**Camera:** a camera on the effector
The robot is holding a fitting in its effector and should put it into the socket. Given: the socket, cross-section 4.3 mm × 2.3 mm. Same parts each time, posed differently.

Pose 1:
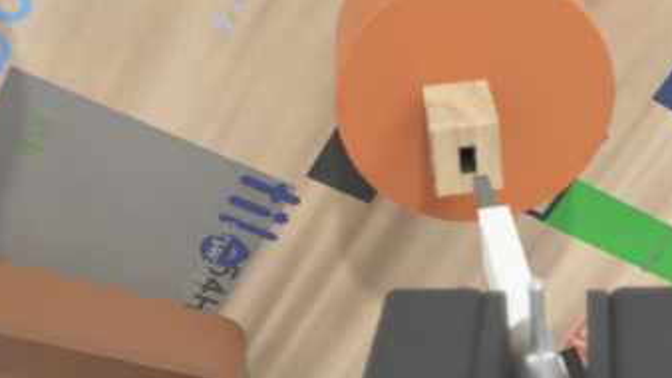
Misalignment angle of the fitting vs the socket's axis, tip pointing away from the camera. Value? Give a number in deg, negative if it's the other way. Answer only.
+2.7

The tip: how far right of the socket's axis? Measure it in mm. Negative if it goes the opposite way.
+1

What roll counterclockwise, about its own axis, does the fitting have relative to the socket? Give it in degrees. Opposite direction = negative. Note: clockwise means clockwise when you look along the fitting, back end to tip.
0.0
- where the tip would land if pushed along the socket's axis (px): (475, 162)
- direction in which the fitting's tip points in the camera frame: [-0.23, -0.45, 0.86]

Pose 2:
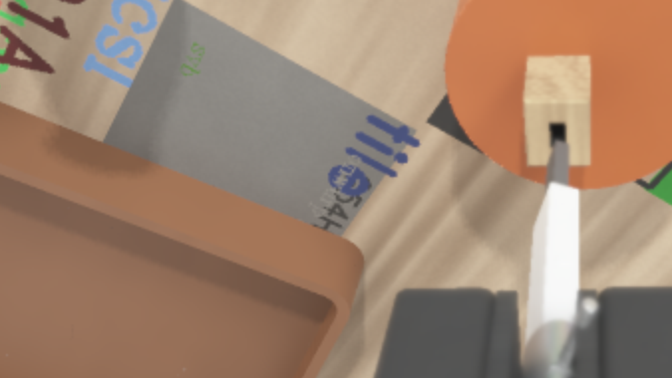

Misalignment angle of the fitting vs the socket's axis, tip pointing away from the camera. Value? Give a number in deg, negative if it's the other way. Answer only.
0.0

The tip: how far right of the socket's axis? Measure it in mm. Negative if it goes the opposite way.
0

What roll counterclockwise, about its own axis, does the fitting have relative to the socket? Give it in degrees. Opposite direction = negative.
-18.6
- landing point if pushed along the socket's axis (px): (559, 113)
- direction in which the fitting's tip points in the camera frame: [0.00, -0.57, 0.82]

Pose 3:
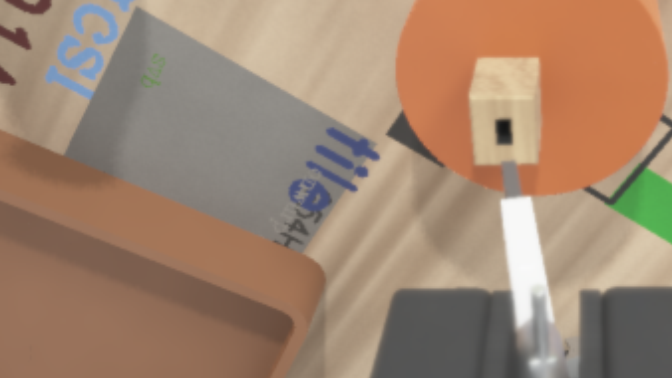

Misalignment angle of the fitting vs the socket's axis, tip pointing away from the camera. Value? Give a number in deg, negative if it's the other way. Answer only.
+2.0

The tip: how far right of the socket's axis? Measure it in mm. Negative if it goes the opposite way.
+2

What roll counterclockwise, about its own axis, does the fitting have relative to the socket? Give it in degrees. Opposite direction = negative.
+1.1
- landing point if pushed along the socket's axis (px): (514, 132)
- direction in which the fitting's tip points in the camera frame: [-0.15, -0.50, 0.85]

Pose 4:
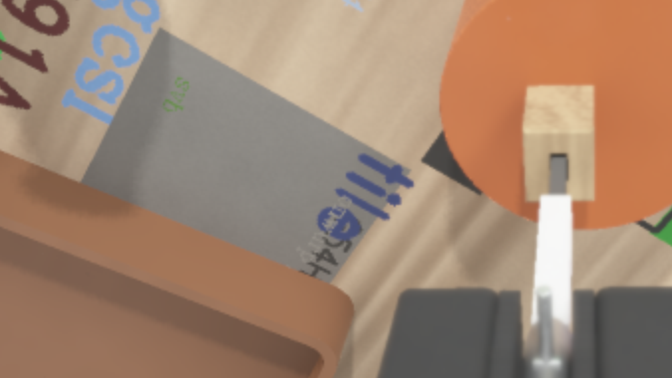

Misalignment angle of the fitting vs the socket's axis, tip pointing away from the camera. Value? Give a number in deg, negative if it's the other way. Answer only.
0.0

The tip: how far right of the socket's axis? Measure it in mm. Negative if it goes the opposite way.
0

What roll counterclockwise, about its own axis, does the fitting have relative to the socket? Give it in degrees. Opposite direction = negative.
0.0
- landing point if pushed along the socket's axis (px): (559, 167)
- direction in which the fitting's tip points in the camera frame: [0.00, -0.52, 0.86]

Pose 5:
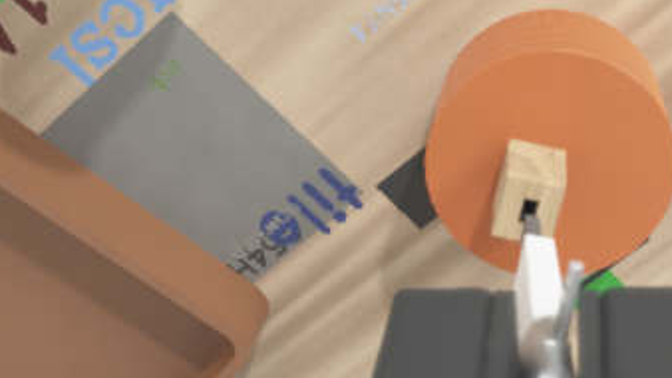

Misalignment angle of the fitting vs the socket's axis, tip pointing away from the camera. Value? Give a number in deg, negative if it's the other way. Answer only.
+7.8

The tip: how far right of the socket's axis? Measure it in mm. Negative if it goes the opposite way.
0

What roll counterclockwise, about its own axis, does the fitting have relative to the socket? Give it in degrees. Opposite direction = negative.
+1.2
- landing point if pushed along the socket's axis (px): (530, 180)
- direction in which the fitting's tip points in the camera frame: [-0.09, -0.30, 0.95]

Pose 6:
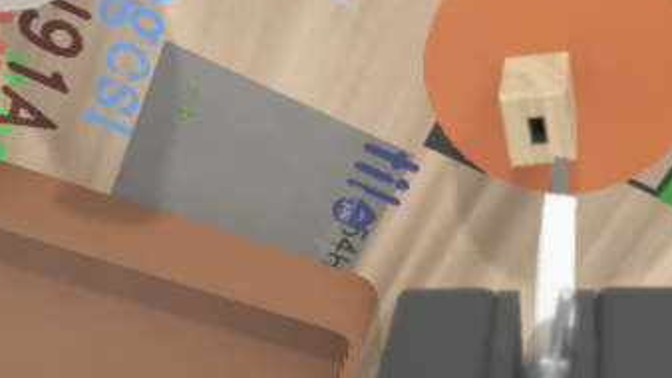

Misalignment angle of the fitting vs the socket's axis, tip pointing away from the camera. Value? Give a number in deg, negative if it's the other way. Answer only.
+0.1

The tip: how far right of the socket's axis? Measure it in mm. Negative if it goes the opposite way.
+3

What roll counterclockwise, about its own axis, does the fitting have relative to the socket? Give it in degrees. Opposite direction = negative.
-14.7
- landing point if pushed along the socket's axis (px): (560, 139)
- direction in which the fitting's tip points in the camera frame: [0.00, -0.52, 0.86]

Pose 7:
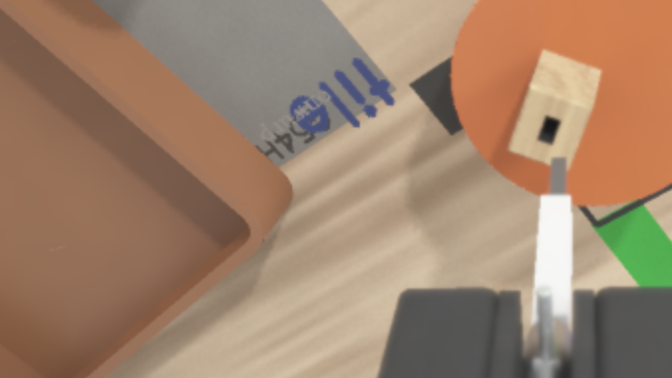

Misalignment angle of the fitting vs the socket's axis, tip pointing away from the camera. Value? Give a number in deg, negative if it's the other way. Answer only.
0.0

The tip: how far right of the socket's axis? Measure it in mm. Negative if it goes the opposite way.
+3

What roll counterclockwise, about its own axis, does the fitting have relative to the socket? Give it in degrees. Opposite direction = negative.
+19.4
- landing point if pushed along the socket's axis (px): (567, 134)
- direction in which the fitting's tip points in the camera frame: [0.00, -0.52, 0.86]

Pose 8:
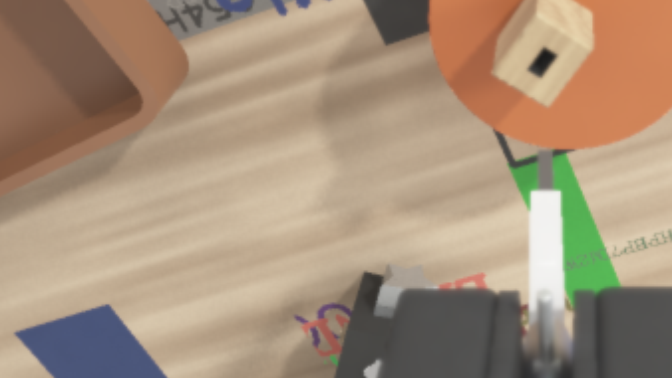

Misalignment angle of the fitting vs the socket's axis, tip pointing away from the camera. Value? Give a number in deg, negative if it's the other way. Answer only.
-1.0

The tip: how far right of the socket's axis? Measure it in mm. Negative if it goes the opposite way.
+1

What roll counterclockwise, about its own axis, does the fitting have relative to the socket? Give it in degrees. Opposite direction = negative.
+35.6
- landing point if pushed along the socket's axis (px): (547, 120)
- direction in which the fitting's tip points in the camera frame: [-0.04, -0.54, 0.84]
